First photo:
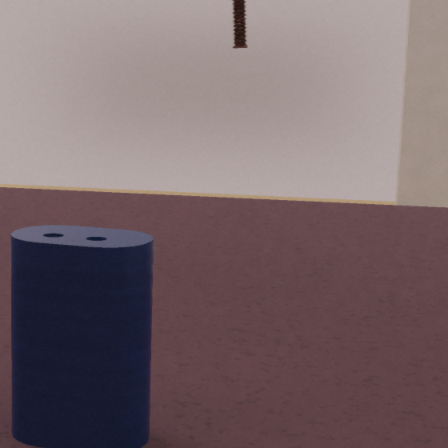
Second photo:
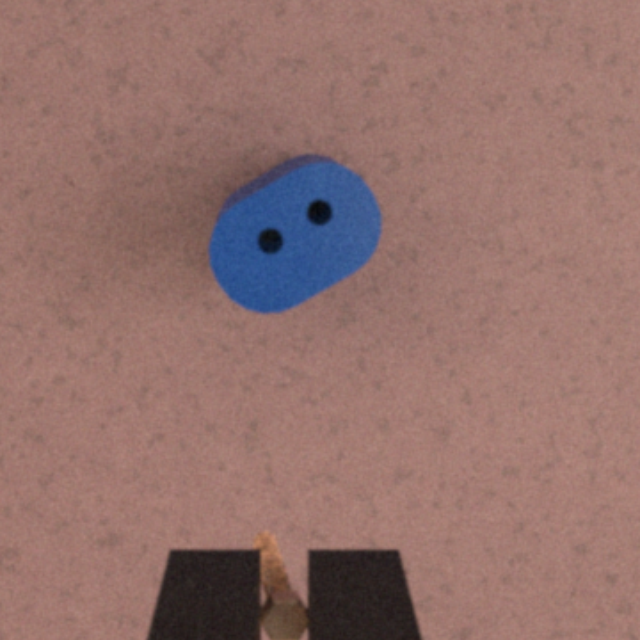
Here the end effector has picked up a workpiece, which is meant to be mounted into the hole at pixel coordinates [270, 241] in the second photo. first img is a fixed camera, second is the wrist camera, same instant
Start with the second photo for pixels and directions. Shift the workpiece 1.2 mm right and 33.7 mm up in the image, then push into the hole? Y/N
No. Swing the workpiece's rear end 4° left, pivoting on its tip. Then make that move, and push it straight in.
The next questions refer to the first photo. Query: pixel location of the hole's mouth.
(96, 238)
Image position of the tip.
(240, 48)
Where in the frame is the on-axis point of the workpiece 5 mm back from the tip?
(239, 20)
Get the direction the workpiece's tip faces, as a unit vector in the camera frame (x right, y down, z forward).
[0.04, 0.98, 0.18]
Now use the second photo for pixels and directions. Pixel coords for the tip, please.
(264, 542)
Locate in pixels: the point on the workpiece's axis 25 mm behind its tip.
(285, 619)
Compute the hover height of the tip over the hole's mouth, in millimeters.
32.1 mm
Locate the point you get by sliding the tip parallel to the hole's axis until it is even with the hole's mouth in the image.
(262, 470)
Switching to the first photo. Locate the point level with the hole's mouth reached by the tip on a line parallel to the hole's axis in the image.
(234, 218)
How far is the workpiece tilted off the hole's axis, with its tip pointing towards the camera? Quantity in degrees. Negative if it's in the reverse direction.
+3
